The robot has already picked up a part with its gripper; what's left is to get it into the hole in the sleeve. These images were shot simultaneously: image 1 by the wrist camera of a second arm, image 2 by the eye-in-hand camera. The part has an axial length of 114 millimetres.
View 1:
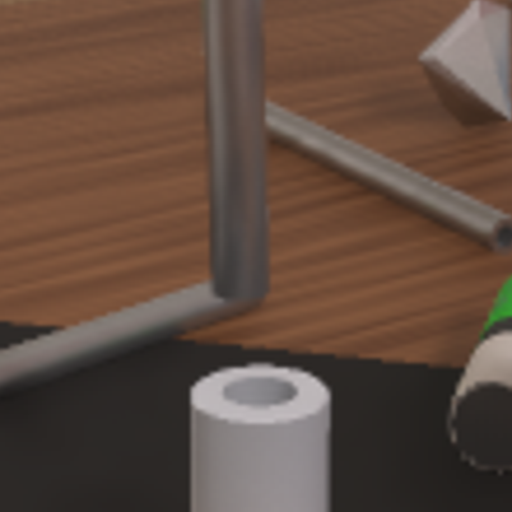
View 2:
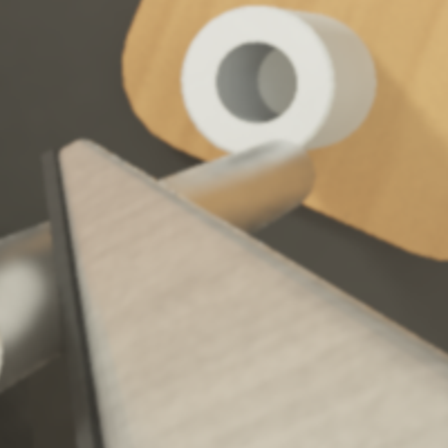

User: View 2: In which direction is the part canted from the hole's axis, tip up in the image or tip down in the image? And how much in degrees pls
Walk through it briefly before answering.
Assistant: Tip at (279, 174)
50 mm back along its center line: (184, 221)
If it were straight, that would be at (159, 206)
The difference has a component of 14.2 px down in the image
At about 12.72 px/mm, that's 14.2 / 12.72 = 1.1 mm
Its rear end leans asin(1.1 / 50) = 1° that way, so its tip points up in the image
=> 1° up

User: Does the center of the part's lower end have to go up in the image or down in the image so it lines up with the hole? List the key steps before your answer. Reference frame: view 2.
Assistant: Tip at (279, 174), hole at (256, 82)
Gap along the axis ≈ 8.9 mm
Pushed straight in, it lands at (295, 170)
Its miss has a component of 87.3 px down in the image
Scale that way ≈ 9.34 px/mm
Offset = 87.3 / 9.34 = 9.3 mm
=> Up

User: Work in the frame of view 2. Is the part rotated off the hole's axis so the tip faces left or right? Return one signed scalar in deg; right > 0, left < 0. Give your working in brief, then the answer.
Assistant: Tip at (279, 174)
50 mm back along its center line: (184, 221)
If it were straight, that would be at (159, 206)
The difference has a component of 24.6 px right
At about 12.44 px/mm, that's 24.6 / 12.44 = 2.0 mm
Its rear end leans asin(2.0 / 50) = 2° that way, so its tip points left
=> -2
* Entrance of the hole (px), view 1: (260, 391)
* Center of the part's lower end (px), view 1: (241, 290)
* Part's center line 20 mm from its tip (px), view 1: (236, 131)
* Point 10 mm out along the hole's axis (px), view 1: (260, 311)
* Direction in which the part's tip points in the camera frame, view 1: [0.02, 0.99, 0.17]
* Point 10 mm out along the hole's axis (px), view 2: (236, 83)
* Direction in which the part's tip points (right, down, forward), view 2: [0.35, 0.04, 0.93]
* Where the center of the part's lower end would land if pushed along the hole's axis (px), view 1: (240, 359)

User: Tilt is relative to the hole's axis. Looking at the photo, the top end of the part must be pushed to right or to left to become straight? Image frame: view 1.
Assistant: right

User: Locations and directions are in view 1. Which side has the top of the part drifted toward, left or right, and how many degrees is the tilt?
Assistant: Left, 2°
